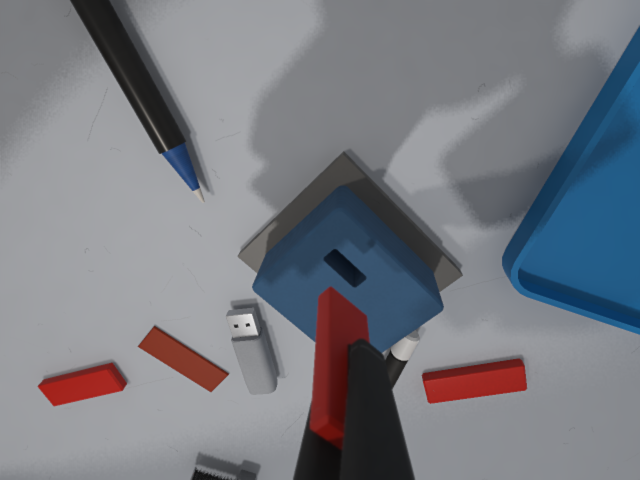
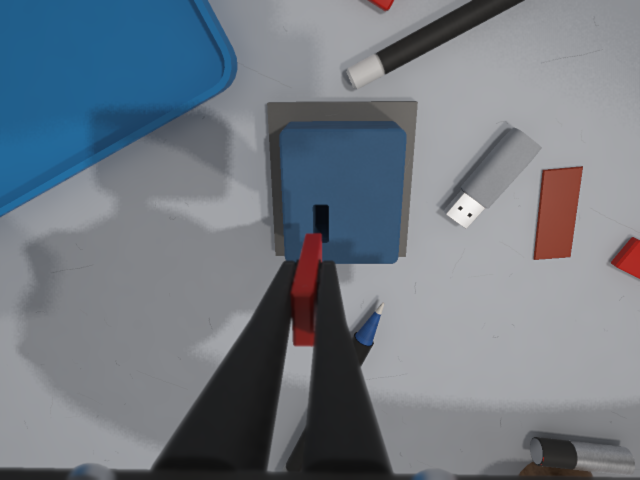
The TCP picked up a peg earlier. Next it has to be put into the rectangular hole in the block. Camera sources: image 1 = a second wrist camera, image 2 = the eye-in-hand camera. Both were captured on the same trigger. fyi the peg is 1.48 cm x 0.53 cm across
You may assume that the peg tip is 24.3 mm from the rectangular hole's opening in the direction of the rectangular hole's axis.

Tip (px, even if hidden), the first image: [342, 305]
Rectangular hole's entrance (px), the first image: [345, 268]
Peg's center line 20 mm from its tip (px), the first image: [344, 355]
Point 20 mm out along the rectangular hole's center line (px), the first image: [342, 302]
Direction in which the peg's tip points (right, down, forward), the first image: [0.03, -0.46, 0.89]
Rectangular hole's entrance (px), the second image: [321, 223]
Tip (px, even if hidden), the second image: [314, 253]
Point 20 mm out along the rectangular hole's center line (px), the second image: [319, 244]
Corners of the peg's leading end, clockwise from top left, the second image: [307, 234], [319, 234], [320, 271], [308, 271]
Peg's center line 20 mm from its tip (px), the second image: [309, 278]
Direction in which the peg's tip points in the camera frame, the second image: [0.05, -0.33, 0.94]
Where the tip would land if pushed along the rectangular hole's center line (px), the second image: [316, 227]
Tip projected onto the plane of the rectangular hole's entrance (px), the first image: [345, 263]
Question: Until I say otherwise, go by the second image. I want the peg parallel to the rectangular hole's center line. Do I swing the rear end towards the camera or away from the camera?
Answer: Away
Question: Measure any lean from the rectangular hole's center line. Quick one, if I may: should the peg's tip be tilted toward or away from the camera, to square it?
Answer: Toward
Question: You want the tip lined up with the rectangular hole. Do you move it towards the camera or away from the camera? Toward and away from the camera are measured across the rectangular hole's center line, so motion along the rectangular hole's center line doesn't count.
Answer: Towards
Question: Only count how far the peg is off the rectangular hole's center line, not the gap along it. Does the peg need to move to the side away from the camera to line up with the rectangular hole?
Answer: No
